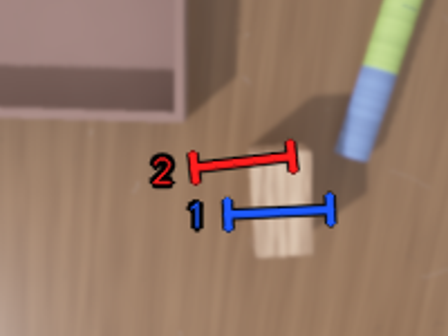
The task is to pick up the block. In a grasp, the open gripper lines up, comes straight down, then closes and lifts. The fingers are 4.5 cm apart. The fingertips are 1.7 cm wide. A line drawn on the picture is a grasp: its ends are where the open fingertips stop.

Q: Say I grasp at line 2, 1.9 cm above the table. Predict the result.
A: A finger hits the block on the way in.
